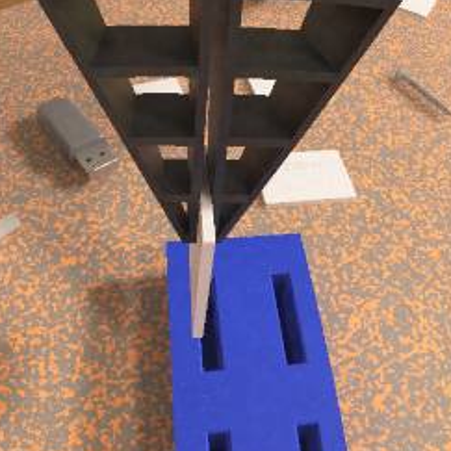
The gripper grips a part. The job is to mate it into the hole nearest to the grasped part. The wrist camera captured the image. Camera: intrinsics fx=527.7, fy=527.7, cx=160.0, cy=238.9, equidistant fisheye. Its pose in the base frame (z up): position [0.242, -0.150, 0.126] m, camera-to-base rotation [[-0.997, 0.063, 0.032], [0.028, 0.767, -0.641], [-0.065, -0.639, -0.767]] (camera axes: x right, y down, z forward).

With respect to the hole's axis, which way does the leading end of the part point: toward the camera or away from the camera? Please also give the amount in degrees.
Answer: 0°

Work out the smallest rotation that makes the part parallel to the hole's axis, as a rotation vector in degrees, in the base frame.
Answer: [1, 4, 0]

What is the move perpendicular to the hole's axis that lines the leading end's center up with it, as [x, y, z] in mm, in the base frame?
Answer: [-3.0, -0.5, 0.0]

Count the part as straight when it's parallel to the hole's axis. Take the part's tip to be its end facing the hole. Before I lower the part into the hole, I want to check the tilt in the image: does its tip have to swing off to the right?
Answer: Yes

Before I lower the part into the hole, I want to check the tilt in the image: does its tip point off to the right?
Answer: No

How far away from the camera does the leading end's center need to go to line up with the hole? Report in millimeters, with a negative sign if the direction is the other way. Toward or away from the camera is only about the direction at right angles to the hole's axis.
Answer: 0.7

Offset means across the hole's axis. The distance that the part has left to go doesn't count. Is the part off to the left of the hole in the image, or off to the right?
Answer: It's off to the left.

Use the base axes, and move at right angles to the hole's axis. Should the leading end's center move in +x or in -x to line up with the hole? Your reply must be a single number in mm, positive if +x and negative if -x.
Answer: -3.0
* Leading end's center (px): [195, 290]
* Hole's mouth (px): [208, 321]
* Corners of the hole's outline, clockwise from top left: [195, 278], [212, 277], [222, 369], [203, 370]
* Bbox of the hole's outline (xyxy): [195, 277, 222, 370]
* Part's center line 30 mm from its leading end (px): [204, 196]
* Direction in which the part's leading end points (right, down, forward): [0.00, 0.63, 0.77]
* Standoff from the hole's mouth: 14.5 mm
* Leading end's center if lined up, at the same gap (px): [208, 288]
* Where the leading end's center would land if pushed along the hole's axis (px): [196, 323]
